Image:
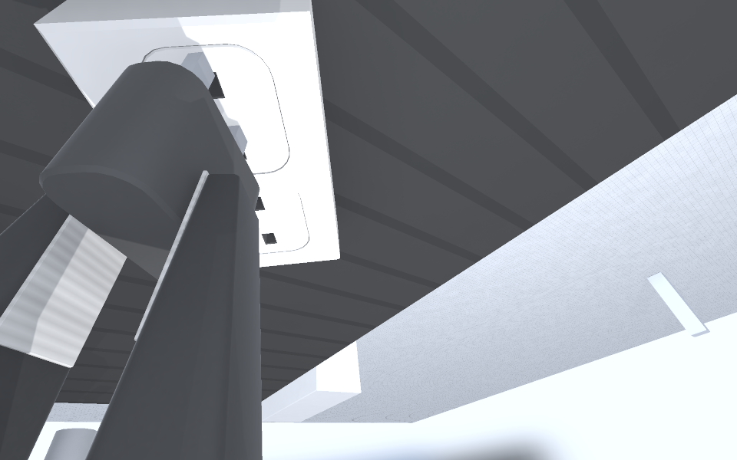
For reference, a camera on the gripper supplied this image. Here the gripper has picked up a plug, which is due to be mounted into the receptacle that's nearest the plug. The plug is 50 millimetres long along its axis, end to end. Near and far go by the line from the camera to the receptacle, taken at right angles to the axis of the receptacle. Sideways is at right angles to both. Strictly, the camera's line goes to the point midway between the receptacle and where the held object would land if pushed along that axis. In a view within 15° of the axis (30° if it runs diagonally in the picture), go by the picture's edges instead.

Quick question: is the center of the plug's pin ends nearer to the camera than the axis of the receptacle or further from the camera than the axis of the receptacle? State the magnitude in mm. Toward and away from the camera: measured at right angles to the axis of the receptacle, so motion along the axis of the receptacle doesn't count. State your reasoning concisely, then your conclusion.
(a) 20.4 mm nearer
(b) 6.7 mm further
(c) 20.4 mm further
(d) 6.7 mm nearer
Tip at [221, 101], receptacle at [224, 121]
Gap along the axis ≈ 1.1 mm
Pushed straight in, it lands at [222, 99]
Its miss has a component of 19.2 px nearer to the camera
Scale that way ≈ 2.87 px/mm
Offset = 19.2 / 2.87 = 6.7 mm
So: d
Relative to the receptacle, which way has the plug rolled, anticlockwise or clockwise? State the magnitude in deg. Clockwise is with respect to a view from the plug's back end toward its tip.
6° anticlockwise
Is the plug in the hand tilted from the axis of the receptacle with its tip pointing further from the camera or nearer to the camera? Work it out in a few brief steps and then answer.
If it were straight, the plug would be seen about 32° from end-on
It's seen about 39° from end-on
Its back end leans 39 - 32 = 7° further from the camera, so its tip points nearer to the camera
So: Nearer
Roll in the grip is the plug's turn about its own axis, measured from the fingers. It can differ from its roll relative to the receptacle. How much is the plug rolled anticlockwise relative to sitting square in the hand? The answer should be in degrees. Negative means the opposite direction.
+6
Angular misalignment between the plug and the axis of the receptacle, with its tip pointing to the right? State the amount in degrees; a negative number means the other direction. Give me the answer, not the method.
+4
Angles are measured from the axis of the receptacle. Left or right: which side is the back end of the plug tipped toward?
Left
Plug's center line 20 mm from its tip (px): [201, 148]
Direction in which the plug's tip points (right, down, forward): [0.00, -0.81, 0.58]
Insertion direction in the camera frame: [-0.12, -0.77, 0.63]
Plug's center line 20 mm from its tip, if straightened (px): [208, 143]
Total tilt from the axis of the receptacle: 8°
